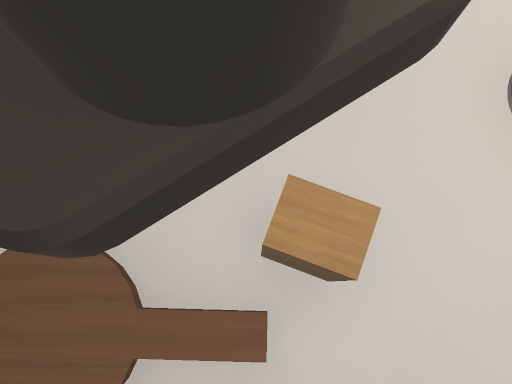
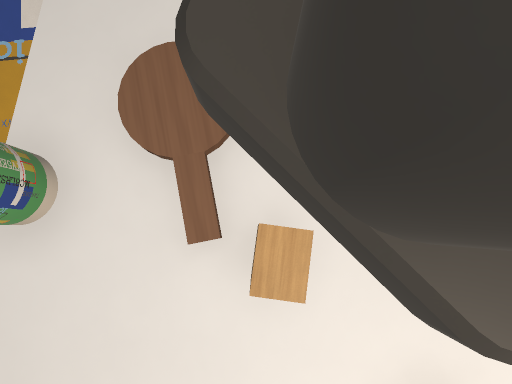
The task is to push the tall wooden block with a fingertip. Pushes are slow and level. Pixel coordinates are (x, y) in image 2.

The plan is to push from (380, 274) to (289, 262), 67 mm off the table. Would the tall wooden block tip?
Yes
